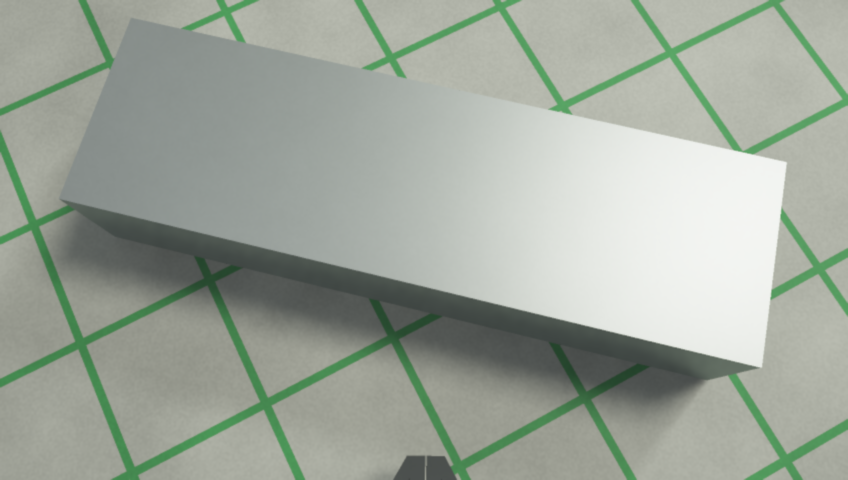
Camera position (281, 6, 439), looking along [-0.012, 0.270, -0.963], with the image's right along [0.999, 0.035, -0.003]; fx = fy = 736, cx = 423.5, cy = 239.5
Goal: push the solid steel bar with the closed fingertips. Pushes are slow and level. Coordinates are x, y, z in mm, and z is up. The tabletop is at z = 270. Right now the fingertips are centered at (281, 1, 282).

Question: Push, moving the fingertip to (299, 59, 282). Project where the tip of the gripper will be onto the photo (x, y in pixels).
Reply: (515, 205)

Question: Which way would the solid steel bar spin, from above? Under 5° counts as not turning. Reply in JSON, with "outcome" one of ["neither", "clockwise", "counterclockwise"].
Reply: {"outcome": "counterclockwise"}

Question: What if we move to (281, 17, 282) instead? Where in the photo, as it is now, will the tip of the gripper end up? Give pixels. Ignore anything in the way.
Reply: (428, 395)

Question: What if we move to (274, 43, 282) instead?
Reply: (398, 270)

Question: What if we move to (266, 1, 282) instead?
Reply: (352, 470)
